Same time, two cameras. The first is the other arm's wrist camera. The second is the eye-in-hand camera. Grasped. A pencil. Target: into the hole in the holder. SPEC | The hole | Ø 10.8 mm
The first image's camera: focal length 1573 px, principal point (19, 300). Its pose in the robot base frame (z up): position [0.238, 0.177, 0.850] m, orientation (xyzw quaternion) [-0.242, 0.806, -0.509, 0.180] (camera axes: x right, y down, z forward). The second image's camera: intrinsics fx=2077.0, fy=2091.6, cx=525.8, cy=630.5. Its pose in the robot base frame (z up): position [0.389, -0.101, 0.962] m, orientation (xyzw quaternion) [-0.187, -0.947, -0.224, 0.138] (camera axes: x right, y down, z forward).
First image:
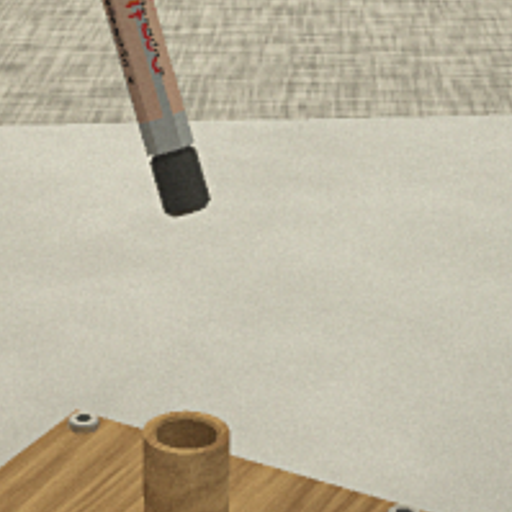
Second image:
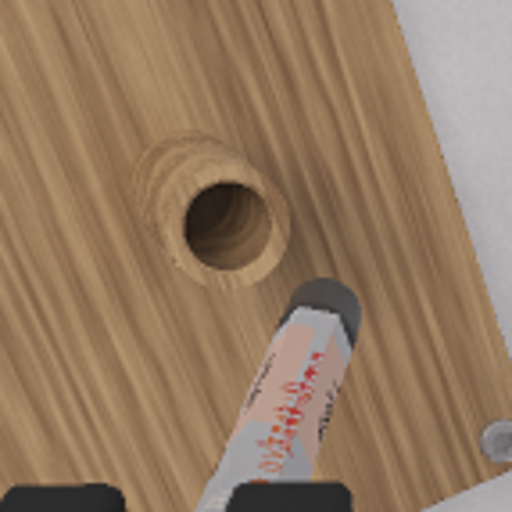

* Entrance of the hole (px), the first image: (186, 431)
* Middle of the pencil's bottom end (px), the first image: (189, 211)
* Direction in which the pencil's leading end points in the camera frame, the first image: [0.29, 0.95, 0.13]
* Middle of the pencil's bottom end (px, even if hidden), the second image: (325, 312)
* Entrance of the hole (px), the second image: (229, 227)
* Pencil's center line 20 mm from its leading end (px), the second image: (301, 373)
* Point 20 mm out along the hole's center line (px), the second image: (268, 264)
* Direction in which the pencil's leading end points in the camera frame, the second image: [0.03, -0.43, 0.90]
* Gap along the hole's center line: 41.3 mm
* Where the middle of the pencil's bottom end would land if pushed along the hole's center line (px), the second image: (236, 229)
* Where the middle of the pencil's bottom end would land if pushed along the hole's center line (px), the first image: (188, 434)
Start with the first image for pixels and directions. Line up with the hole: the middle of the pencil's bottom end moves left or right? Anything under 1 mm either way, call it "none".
none
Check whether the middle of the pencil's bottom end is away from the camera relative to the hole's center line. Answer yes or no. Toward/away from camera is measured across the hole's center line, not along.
No
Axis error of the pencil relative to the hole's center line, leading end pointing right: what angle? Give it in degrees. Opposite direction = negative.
16
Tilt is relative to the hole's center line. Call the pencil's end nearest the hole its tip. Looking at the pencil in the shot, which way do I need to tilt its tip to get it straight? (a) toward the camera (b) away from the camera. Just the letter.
b
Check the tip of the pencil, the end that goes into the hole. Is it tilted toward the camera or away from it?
Toward the camera
